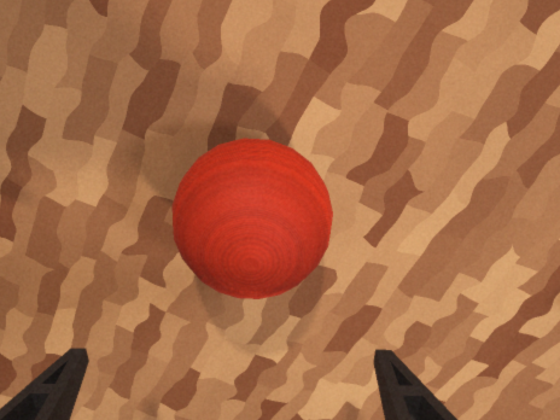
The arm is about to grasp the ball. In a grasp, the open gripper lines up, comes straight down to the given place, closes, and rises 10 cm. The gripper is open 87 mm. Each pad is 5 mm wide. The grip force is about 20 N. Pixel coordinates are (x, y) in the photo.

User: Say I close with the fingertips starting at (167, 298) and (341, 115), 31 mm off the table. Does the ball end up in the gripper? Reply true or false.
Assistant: true
